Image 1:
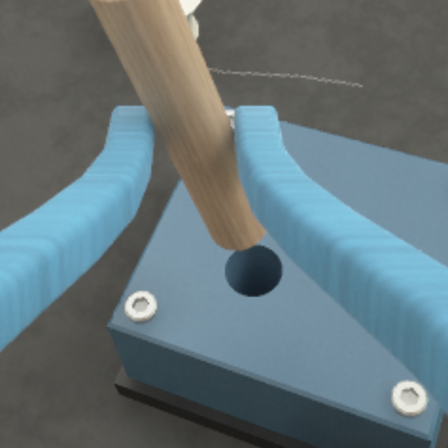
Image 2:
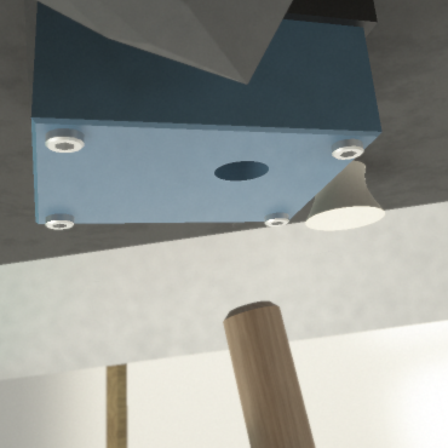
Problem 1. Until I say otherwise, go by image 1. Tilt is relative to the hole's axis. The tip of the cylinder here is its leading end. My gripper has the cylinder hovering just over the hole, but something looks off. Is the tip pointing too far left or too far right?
Too far right.

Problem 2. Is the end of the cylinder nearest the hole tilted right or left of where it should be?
right

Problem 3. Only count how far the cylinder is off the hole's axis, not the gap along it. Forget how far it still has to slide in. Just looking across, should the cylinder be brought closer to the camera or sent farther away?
farther away
